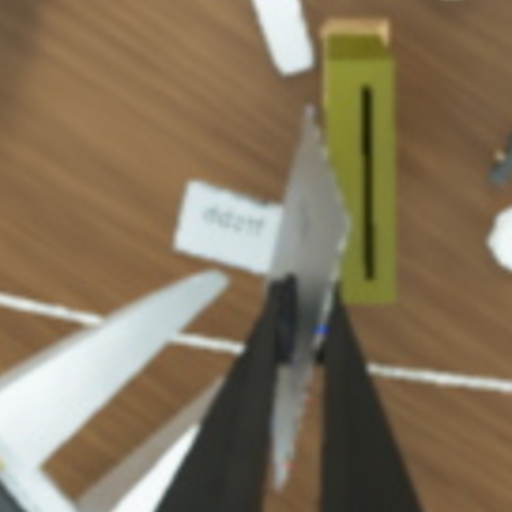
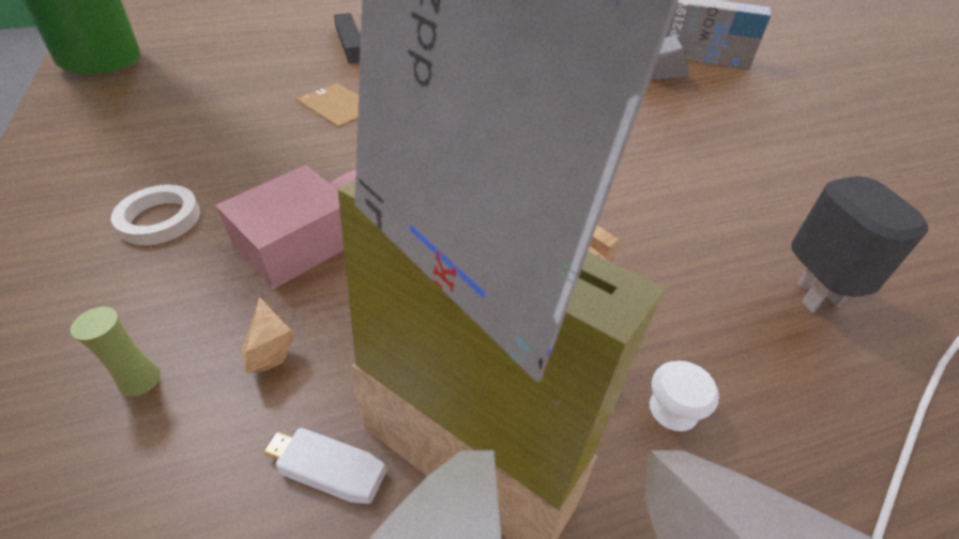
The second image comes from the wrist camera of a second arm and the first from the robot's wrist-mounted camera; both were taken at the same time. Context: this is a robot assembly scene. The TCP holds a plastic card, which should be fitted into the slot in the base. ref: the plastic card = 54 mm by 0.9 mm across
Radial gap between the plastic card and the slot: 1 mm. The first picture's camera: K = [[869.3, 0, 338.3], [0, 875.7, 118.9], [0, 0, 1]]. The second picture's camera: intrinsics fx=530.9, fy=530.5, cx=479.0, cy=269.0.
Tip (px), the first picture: (286, 199)
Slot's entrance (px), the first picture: (367, 185)
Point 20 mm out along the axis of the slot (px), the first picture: (371, 208)
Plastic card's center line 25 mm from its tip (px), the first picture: (291, 233)
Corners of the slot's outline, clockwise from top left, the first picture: (361, 85), (371, 85), (374, 280), (364, 280)
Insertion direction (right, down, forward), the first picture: [-0.01, -0.22, 0.98]
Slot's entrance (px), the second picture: (493, 230)
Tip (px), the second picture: (433, 279)
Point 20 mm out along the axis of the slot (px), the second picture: (504, 143)
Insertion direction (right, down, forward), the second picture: [-0.09, 0.76, 0.65]
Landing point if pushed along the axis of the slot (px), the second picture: (432, 291)
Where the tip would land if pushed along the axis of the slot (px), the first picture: (286, 196)

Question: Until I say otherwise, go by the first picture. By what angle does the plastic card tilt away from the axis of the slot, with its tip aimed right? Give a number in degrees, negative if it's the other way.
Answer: -5.7

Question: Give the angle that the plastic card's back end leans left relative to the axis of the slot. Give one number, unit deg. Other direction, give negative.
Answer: -5.7

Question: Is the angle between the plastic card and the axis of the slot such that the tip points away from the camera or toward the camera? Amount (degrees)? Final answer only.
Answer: Toward, 1.9 deg

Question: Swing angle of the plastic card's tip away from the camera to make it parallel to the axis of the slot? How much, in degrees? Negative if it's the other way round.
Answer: +1.9

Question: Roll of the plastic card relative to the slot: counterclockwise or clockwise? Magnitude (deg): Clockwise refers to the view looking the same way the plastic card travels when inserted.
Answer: Clockwise, 14.7 deg

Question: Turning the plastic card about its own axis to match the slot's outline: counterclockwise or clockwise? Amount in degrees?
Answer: Counterclockwise, 14.7 deg

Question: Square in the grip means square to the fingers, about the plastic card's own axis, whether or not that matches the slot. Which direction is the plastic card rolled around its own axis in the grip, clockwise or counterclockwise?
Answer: Clockwise

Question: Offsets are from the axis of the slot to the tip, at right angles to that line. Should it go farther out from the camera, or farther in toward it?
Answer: Farther in toward the camera, 2.9 mm.

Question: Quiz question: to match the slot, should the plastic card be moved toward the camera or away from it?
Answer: Toward it

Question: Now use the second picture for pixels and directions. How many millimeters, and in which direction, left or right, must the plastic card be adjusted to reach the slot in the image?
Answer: 10.7 mm, right

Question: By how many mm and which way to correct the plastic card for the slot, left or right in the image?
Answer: 10.7 mm right
